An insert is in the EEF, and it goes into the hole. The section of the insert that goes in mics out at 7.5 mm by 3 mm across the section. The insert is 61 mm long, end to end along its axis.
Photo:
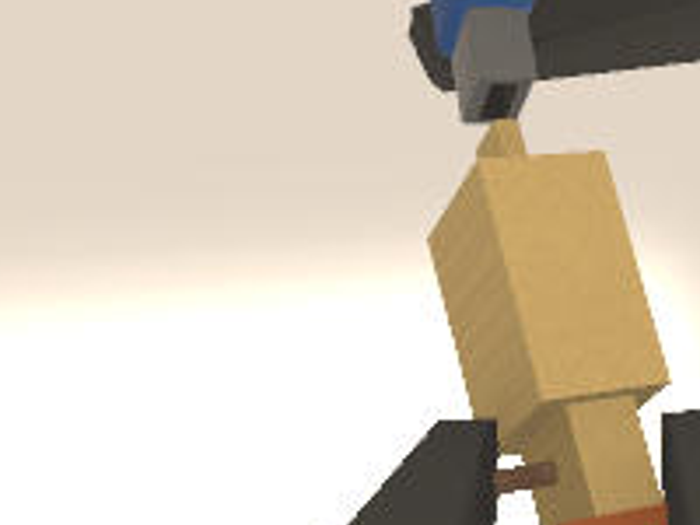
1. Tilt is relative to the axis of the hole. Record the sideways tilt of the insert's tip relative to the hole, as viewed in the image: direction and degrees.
Left, 5°
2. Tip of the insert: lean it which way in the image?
Right
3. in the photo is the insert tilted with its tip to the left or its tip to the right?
left
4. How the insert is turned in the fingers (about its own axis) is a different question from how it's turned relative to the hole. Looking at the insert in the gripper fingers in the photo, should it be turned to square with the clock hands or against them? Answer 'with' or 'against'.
against
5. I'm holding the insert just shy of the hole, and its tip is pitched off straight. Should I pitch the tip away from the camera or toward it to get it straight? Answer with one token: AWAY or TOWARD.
AWAY
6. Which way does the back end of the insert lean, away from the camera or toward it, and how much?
Away from the camera, 3 degrees.
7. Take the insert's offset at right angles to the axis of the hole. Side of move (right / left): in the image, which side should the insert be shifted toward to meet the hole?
Right
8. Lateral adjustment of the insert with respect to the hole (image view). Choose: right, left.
Right
